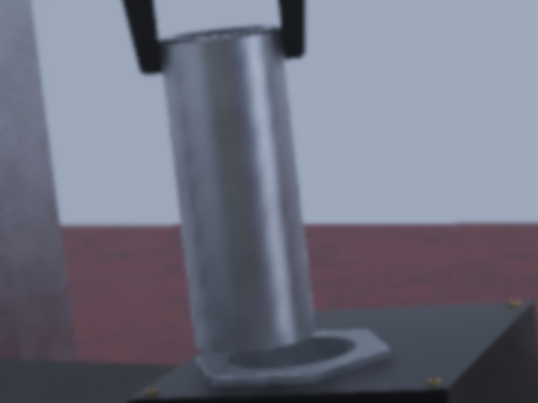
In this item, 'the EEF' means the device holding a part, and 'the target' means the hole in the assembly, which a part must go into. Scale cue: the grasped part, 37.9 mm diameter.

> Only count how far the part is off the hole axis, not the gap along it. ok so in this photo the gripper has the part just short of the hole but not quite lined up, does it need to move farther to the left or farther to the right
farther to the right

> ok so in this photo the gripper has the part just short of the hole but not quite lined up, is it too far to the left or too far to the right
too far to the left
